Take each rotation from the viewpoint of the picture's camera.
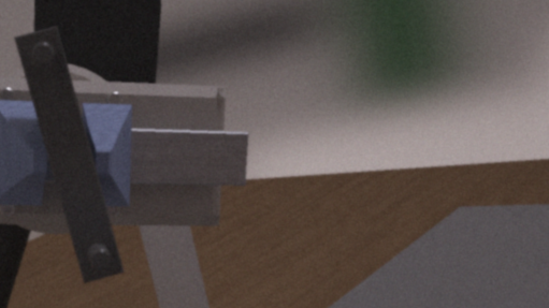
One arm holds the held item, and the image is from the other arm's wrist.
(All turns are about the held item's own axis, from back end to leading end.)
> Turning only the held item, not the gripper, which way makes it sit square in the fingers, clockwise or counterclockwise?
clockwise
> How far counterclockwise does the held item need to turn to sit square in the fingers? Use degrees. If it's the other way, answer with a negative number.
-16
